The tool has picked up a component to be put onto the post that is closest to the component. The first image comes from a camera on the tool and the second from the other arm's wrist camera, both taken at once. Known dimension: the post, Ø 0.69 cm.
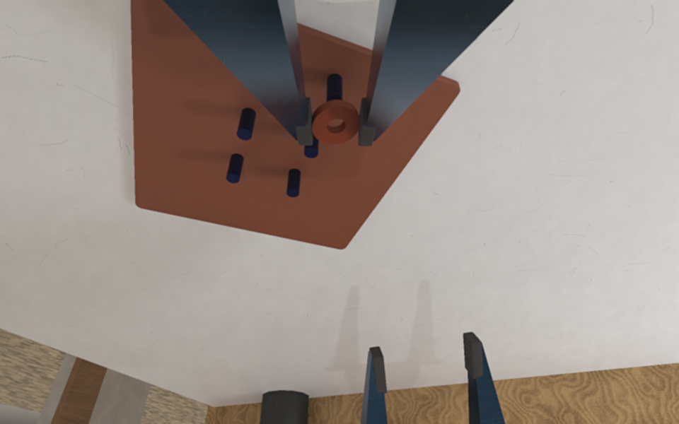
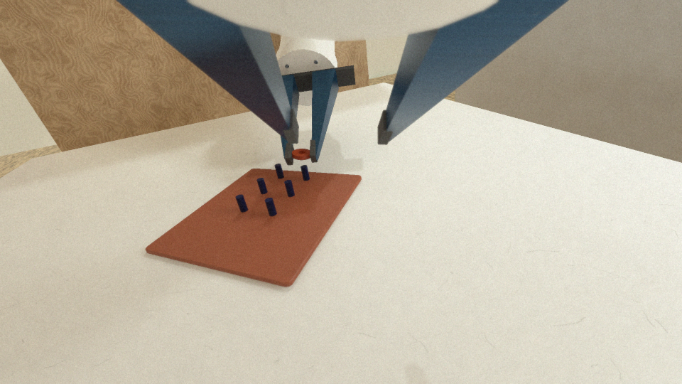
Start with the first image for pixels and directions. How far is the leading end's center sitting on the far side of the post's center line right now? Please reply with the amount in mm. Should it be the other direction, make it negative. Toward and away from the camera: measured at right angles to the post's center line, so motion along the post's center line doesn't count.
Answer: 0.1
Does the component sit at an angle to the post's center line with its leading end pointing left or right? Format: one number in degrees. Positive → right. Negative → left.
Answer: -9
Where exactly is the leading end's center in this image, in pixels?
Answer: (334, 119)
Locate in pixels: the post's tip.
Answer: (334, 101)
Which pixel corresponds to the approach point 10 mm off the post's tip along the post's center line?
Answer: (334, 117)
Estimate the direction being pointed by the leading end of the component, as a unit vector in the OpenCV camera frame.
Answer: [-0.16, -0.79, 0.60]
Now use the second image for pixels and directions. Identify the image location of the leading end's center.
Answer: (301, 156)
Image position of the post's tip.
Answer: (303, 166)
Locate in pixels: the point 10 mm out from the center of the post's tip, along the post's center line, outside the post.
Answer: (301, 157)
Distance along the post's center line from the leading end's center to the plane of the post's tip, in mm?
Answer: 11.2 mm
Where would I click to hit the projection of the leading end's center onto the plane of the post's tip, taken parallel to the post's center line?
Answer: (304, 166)
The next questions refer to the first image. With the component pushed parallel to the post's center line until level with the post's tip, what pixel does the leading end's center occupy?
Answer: (334, 101)
